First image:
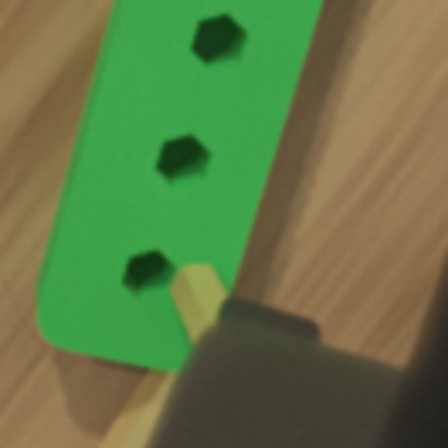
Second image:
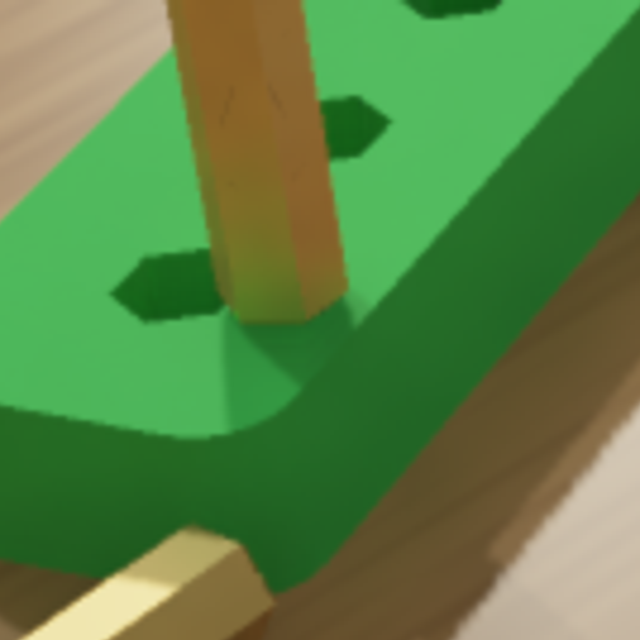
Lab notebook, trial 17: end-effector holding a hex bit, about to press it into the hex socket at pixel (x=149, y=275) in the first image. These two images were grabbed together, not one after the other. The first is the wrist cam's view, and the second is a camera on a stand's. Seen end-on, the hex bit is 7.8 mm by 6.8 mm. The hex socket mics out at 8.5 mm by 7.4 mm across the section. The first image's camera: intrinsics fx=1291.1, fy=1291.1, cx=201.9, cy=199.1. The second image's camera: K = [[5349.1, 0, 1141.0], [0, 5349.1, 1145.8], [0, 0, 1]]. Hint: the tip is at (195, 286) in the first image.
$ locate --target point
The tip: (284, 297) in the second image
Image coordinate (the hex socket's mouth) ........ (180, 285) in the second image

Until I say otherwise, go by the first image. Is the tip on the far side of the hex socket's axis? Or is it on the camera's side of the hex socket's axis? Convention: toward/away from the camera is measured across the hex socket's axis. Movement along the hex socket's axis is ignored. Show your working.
The first image: tip at (195, 286), hex socket at (149, 275)
The second image: tip at (284, 297), hex socket at (180, 285)
Let g be the gap along the axis, d the offset away from the first image's camera, and s the offset to the right in the first image
s ≈ 5.9 mm
In the first image it looks 3.5 mm out along the axis: 0.36 g + 0.93 d - 0.04 s = 3.5
In the second image it looks -1.9 mm out along the axis: 0.85 g - 0.52 d - 0.02 s = -1.9
Solving: g = 0.3 mm, d = 3.9 mm
So: far side

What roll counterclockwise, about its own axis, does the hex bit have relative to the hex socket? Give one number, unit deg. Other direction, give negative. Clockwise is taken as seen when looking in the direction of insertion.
-11

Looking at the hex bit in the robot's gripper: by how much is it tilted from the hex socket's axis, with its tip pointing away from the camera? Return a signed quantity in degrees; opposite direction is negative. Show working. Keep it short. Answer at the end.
Tip at (195, 286)
10 mm back along its center line: (207, 309)
If it were straight, that would be at (205, 311)
The difference has a component of 1.7 px towards the camera
At about 6.6 px/mm, that's 1.7 / 6.6 = 0.3 mm
Its tail end leans asin(0.3 / 10) = 2° that way, so its tip points away from the camera
So: +2

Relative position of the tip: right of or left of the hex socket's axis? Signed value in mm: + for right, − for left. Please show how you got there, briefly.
Tip at (195, 286), hex socket at (149, 275)
Gap along the axis ≈ 0.3 mm
Pushed straight in, it lands at (195, 285)
Its miss has a component of 40.4 px right
Scale that way ≈ 6.84 px/mm
Offset = 40.4 / 6.84 = 5.9 mm
So: +5.9

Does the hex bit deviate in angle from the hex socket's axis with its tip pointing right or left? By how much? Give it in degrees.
left, 2°

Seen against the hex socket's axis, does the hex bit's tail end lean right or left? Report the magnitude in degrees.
right, 2°

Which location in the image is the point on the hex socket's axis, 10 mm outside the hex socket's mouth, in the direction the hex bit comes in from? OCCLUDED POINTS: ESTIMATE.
(157, 300)

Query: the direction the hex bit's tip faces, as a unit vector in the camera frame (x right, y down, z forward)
[-0.17, -0.26, 0.95]

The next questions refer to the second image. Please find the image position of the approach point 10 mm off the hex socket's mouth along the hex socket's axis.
(147, 138)

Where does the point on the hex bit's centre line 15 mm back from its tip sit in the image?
(245, 69)

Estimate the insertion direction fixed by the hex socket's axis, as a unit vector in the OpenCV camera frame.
[0.07, 0.74, 0.67]

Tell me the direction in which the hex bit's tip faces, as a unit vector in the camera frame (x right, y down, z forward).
[0.05, 0.76, 0.64]

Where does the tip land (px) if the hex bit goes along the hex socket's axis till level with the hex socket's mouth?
(285, 302)
